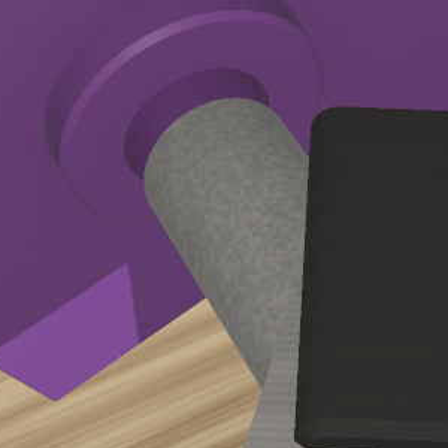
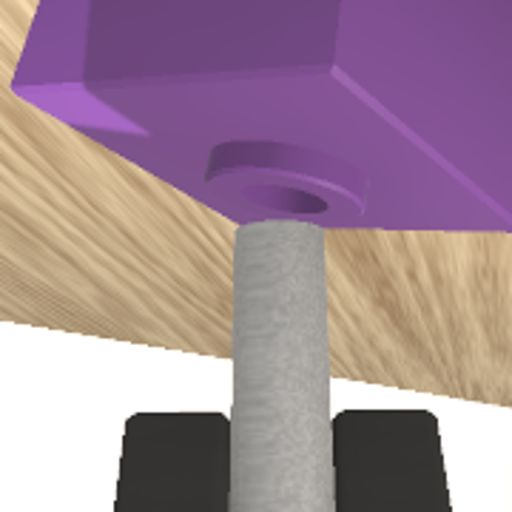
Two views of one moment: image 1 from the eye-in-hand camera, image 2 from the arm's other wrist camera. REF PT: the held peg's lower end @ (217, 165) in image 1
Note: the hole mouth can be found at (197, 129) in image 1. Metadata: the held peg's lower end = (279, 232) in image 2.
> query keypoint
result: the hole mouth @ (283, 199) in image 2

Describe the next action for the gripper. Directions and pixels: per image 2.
Tilt the held peg's rear end 10 degrees left, pivoting on its tip. Then slide it straight in.
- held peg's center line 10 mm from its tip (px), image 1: (287, 269)
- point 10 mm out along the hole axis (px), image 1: (264, 249)
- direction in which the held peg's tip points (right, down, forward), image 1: [-0.43, -0.67, 0.61]
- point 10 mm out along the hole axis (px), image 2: (268, 312)
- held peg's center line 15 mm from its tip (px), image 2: (281, 418)
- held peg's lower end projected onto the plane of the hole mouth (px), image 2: (283, 199)
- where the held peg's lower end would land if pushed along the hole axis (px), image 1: (197, 129)
